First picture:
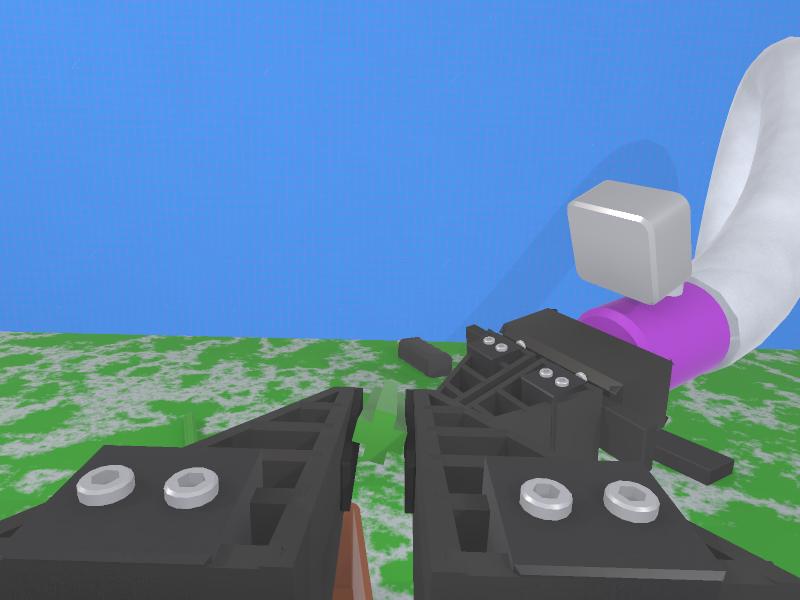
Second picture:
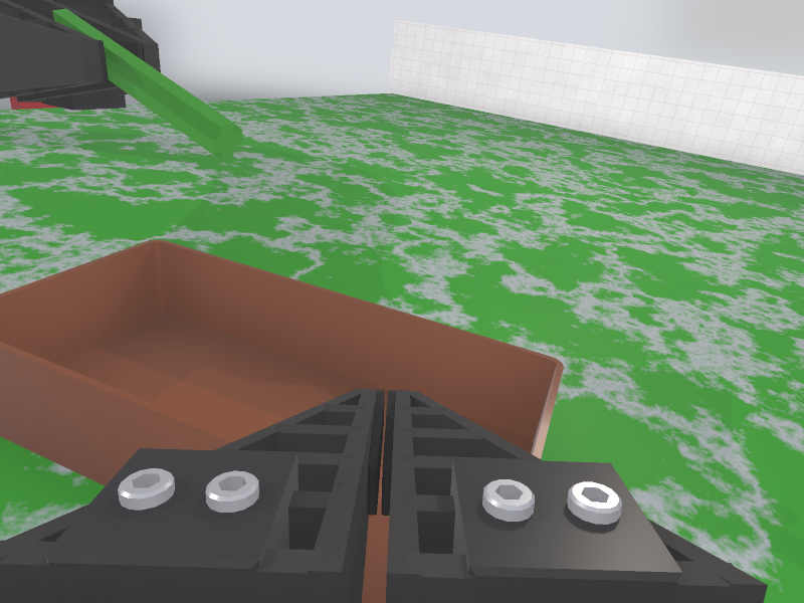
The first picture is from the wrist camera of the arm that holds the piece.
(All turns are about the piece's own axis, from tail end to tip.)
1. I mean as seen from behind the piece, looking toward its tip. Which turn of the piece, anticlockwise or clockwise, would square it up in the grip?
anticlockwise
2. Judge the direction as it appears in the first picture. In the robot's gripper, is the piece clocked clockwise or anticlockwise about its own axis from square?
clockwise
